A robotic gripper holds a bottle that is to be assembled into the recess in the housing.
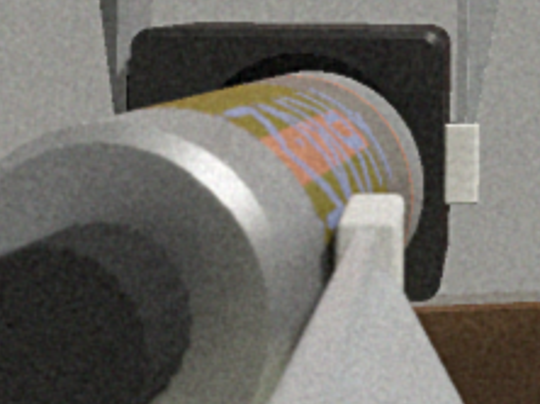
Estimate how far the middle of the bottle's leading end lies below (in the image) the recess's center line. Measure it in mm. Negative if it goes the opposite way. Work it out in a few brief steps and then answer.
Leading end at (314, 183), recess at (299, 164)
Gap along the axis ≈ 19.7 mm
Pushed straight in, it lands at (330, 166)
Its miss has a component of 2.0 px toward the bottom of the picture
Scale that way ≈ 4.91 px/mm
Offset = 2.0 / 4.91 = 0.4 mm
Answer: 0.4
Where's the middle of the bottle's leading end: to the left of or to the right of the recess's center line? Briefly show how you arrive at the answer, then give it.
Leading end at (314, 183), recess at (299, 164)
Gap along the axis ≈ 19.7 mm
Pushed straight in, it lands at (330, 166)
Its miss has a component of 31.1 px to the right
Scale that way ≈ 4.87 px/mm
Offset = 31.1 / 4.87 = 6.4 mm
Answer: right
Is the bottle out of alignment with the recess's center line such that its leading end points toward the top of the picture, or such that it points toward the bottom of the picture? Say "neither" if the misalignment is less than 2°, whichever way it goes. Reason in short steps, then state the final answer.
Leading end at (314, 183)
50 mm back along its center line: (224, 239)
If it were straight, that would be at (258, 243)
The difference has a component of 3.3 px toward the top of the picture
At about 7.02 px/mm, that's 3.3 / 7.02 = 0.5 mm
Its tail end leans asin(0.5 / 50) = 1° that way, so its leading end points toward the bottom of the picture
Answer: neither
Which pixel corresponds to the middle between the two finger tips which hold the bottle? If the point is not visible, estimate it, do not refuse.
(181, 251)
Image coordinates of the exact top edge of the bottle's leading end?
(315, 81)
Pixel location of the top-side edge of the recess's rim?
(299, 53)
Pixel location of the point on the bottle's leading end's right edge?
(414, 185)
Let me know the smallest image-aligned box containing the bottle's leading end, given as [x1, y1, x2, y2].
[218, 82, 413, 284]
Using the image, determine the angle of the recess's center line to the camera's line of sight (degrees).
13°
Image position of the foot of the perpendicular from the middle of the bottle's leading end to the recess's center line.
(280, 180)
